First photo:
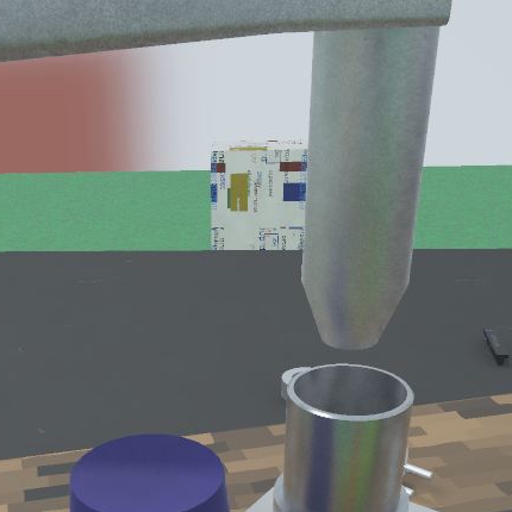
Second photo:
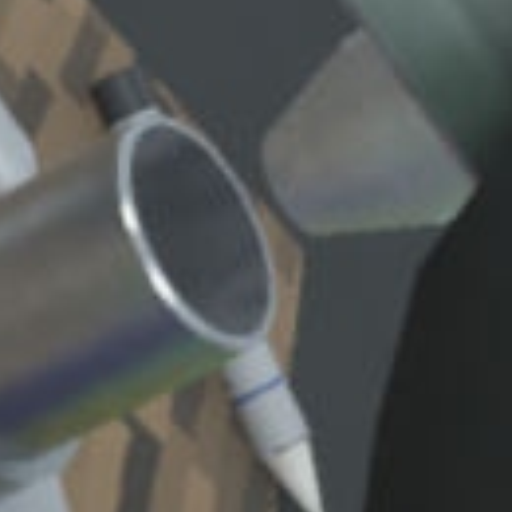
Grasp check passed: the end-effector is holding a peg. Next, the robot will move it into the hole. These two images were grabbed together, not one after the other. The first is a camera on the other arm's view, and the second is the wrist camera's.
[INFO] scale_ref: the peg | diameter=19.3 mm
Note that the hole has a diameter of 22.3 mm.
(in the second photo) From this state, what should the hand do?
It's lined up and straight, so guide it straight in.
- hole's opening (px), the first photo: (349, 389)
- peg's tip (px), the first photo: (349, 338)
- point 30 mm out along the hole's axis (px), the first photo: (362, 240)
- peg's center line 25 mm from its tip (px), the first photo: (360, 207)
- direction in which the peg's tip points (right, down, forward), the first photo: [0.03, 0.87, 0.49]
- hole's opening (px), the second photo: (202, 228)
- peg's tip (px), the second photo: (294, 183)
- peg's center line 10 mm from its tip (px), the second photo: (383, 136)
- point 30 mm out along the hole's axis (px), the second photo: (467, 87)
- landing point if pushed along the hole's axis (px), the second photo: (200, 233)
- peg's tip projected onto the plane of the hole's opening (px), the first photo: (344, 389)
